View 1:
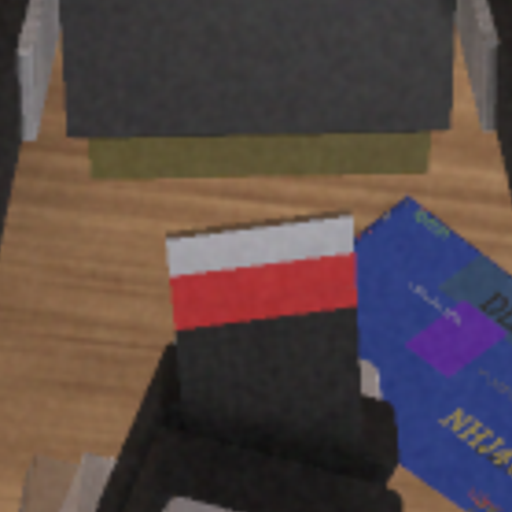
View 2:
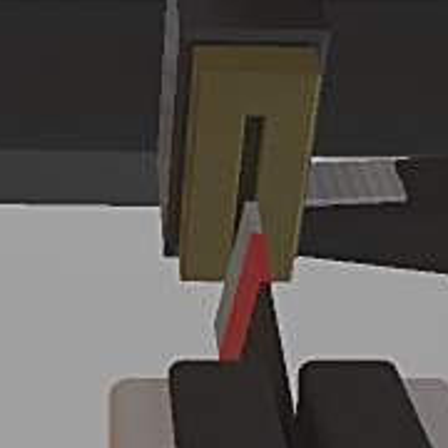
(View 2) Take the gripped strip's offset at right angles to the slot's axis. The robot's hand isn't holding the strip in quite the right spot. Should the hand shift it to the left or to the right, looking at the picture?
It should shift it to the right.
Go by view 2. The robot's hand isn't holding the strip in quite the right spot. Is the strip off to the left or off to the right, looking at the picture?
It's off to the left.
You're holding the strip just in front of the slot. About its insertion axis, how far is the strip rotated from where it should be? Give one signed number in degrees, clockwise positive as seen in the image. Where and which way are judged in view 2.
+6°
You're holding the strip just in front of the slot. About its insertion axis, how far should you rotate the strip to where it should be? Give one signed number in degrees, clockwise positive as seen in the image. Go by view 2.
-6°
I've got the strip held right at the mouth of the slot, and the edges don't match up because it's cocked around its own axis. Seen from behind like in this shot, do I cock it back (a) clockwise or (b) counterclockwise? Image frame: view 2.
b
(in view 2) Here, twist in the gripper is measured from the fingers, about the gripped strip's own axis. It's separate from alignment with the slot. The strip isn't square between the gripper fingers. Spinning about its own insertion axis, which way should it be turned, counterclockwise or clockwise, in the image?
counterclockwise
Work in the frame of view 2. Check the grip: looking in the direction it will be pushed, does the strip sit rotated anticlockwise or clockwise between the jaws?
It sits rotated clockwise between the jaws.
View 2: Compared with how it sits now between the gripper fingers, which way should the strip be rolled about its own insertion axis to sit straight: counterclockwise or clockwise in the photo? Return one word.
counterclockwise
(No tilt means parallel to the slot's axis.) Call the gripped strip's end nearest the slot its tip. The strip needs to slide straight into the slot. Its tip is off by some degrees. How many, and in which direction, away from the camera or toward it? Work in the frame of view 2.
3 degrees, toward the camera.
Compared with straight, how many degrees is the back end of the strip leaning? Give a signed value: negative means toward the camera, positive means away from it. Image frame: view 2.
+3°
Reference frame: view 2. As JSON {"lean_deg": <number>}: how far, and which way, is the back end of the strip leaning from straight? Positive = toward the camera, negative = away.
{"lean_deg": -3}
